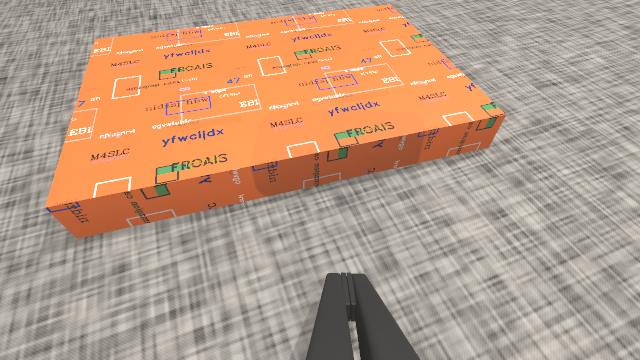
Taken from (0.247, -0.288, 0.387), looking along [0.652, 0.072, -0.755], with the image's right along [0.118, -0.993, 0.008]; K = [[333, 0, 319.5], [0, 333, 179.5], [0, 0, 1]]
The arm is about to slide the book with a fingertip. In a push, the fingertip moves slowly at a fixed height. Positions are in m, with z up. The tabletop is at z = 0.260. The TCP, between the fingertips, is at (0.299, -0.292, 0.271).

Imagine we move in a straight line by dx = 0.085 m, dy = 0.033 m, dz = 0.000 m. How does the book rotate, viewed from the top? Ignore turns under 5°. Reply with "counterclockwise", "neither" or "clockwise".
neither

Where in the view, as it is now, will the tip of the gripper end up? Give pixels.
(295, 123)

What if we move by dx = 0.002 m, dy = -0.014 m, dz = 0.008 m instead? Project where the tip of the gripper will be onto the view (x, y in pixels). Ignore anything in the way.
(388, 271)
